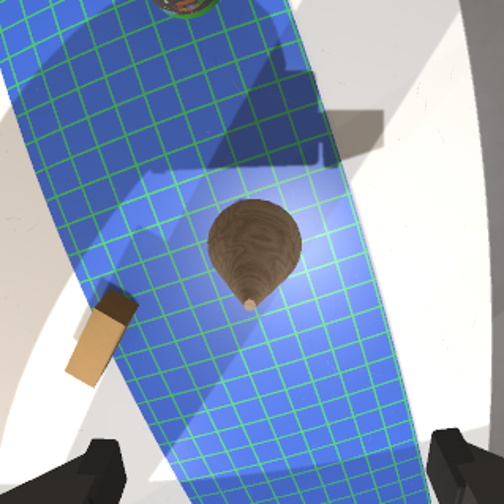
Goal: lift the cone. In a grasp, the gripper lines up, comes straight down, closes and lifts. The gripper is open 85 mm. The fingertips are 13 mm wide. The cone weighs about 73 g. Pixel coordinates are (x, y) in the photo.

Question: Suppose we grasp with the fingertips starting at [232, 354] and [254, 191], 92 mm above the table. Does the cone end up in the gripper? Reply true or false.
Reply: true
